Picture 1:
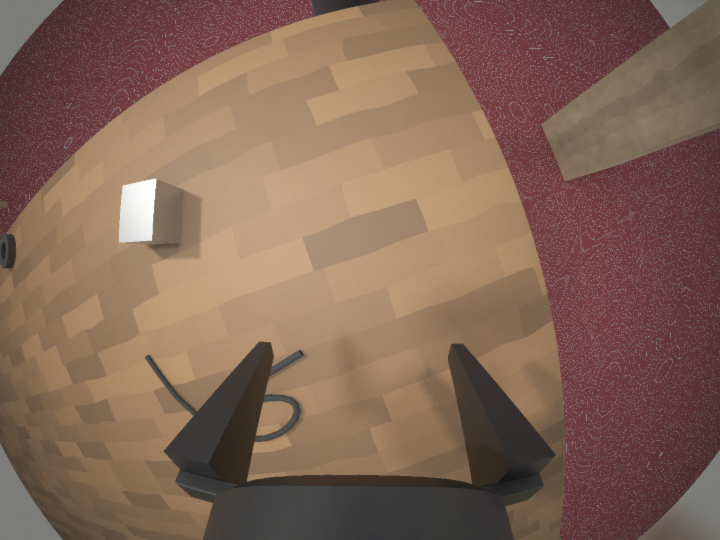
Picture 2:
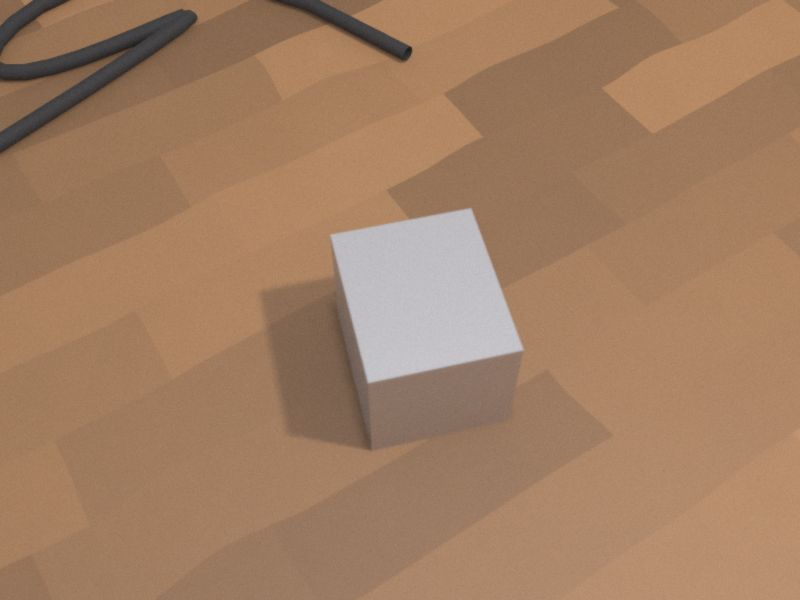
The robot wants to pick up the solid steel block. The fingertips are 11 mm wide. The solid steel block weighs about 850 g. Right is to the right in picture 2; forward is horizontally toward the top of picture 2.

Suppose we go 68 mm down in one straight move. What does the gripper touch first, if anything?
Nothing
